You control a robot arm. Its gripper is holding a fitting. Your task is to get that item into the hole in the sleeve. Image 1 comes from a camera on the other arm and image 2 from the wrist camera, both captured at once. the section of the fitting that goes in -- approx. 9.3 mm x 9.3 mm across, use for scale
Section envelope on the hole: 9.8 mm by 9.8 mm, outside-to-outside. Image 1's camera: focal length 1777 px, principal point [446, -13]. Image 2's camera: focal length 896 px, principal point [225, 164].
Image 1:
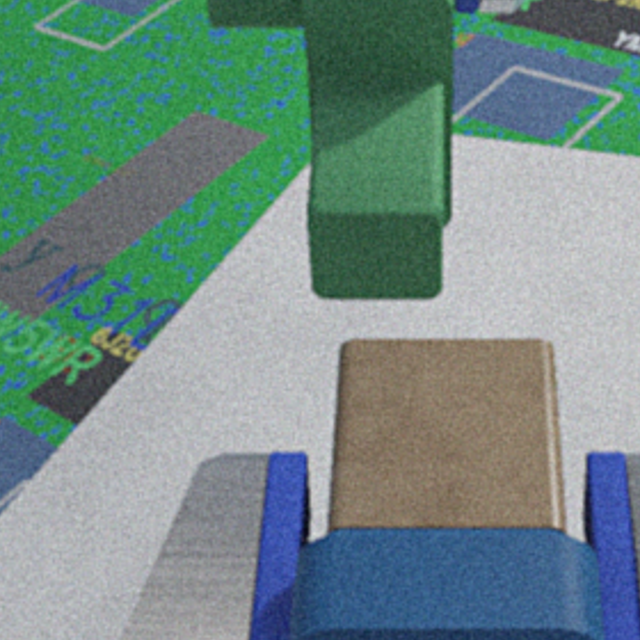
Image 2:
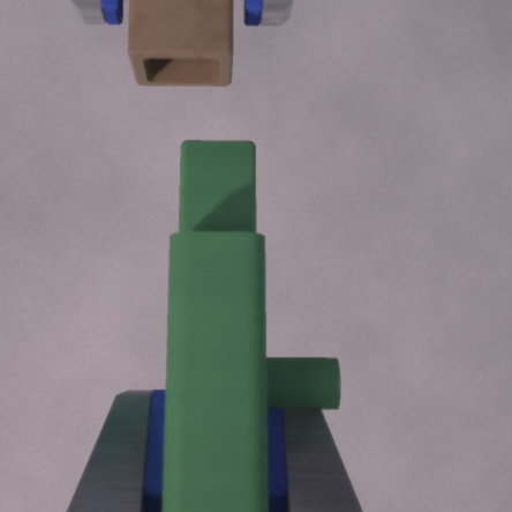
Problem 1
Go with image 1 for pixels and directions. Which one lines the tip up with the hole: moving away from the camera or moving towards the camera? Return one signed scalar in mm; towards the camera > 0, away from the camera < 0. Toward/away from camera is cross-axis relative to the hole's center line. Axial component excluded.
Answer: -2.1
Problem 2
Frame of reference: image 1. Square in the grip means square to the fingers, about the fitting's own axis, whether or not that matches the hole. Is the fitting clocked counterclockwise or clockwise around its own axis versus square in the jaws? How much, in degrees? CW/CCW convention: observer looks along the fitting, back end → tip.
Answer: 0 deg
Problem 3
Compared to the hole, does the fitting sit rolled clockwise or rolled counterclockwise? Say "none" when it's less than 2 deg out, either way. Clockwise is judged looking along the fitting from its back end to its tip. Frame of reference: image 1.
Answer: none
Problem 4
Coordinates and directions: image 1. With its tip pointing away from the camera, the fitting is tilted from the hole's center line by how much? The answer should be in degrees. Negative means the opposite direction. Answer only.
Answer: +6
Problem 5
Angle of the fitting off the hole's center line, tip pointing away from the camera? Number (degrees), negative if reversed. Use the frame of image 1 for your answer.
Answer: +6
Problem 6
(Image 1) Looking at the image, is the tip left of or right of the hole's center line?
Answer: Left
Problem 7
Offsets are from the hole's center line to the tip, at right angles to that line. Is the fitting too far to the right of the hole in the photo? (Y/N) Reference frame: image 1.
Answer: N
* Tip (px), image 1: [375, 258]
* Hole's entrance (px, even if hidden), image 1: [446, 409]
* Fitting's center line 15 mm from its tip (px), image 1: [382, 106]
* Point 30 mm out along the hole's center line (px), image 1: [446, 118]
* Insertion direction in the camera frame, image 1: [0.00, 0.56, -0.83]
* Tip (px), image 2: [218, 152]
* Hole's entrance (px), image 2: [182, 71]
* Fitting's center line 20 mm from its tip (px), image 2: [216, 310]
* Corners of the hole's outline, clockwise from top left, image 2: [142, 57], [219, 58], [218, 83], [147, 82]
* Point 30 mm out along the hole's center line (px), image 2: [177, 300]
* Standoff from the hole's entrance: 11.6 mm
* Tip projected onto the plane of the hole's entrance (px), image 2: [218, 65]
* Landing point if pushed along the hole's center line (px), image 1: [369, 384]
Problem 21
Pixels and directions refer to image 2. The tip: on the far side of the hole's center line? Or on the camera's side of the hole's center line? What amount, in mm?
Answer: 2.4 mm to the camera's side
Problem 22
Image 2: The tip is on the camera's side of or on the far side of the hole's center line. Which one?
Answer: Camera's side
